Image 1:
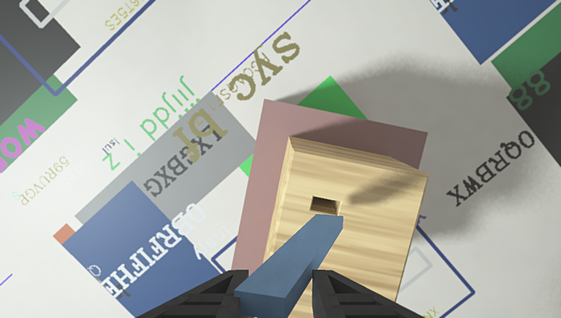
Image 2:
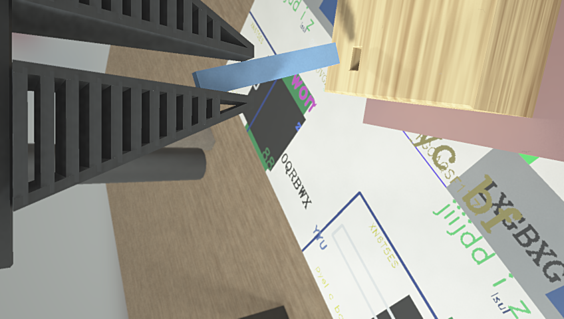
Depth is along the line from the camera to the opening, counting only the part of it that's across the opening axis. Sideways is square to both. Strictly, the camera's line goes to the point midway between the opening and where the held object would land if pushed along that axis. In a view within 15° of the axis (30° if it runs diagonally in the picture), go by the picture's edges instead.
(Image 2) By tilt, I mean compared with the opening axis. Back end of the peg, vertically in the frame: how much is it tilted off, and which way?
18.4°, down
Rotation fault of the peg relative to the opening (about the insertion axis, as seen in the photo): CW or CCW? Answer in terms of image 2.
CCW
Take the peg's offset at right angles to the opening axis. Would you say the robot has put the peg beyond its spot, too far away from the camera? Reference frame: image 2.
No
